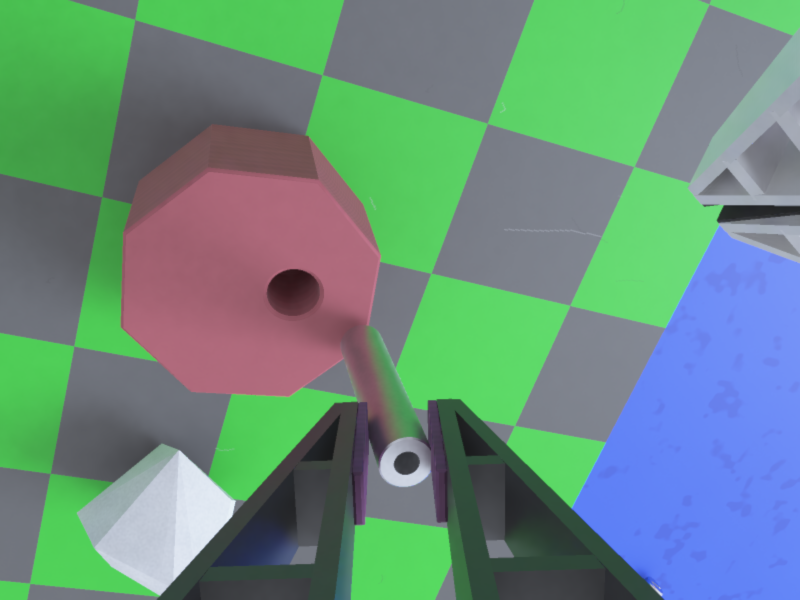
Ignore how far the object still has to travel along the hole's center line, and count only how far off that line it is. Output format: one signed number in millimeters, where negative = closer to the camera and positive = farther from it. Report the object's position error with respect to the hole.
14

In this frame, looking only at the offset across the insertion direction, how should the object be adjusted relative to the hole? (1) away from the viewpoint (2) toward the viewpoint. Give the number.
2

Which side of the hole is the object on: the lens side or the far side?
the far side

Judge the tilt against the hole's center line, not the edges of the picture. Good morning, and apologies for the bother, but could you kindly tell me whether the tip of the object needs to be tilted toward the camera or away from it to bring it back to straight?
Toward

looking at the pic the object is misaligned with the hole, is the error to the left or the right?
to the right

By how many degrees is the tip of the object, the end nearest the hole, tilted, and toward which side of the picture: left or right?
2.4° to the left

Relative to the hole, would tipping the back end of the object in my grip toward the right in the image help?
No

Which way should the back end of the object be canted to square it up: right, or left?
It should be canted left.
